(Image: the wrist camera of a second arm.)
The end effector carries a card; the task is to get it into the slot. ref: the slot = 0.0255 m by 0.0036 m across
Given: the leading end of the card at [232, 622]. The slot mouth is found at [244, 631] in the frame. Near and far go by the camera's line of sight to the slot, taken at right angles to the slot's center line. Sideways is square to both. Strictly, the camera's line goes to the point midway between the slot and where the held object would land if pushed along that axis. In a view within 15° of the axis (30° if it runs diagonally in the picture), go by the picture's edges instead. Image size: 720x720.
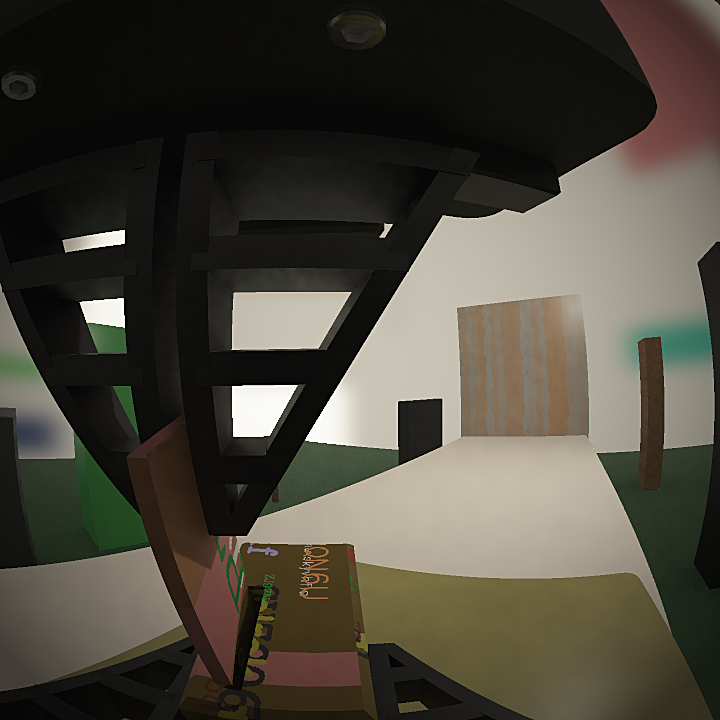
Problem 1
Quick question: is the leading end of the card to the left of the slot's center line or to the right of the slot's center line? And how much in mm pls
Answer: 1.4 mm left

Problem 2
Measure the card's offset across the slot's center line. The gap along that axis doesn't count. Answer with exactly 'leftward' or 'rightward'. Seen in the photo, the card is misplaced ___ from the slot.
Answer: leftward

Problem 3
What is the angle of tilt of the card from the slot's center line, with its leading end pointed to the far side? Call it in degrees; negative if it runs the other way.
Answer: 0
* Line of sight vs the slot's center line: 42°
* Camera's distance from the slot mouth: 6.4 cm
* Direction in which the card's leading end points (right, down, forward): [0.04, 1.00, 0.07]
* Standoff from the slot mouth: 6.9 mm
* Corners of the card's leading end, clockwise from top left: [234, 575], [245, 575], [232, 685], [216, 684]

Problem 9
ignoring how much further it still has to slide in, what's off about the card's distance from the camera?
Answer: it's too close

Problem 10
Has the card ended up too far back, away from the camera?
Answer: No

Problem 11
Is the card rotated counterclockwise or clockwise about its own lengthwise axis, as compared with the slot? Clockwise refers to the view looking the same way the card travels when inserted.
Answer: Counterclockwise

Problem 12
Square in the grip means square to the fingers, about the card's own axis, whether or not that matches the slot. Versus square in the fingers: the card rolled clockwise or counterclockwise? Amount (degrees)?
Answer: 0°
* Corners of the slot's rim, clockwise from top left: [247, 585], [265, 586], [241, 690], [217, 687]
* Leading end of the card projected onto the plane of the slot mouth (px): [241, 649]
